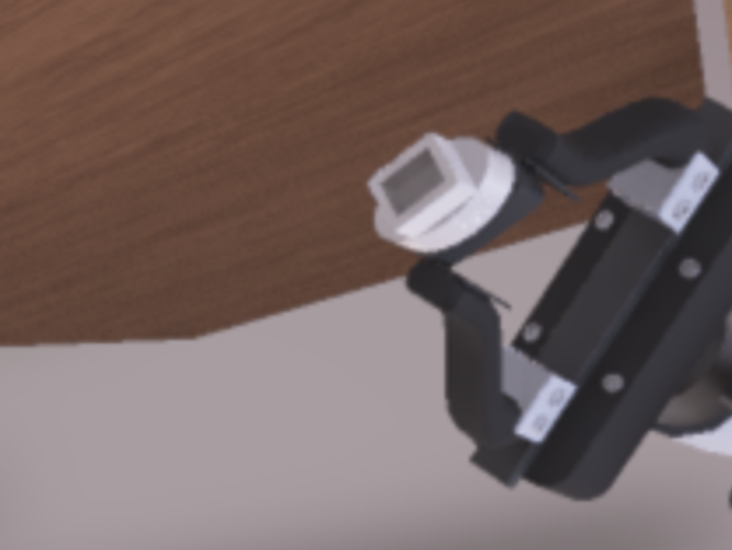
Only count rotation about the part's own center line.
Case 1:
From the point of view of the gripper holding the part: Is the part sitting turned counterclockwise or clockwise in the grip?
Counterclockwise
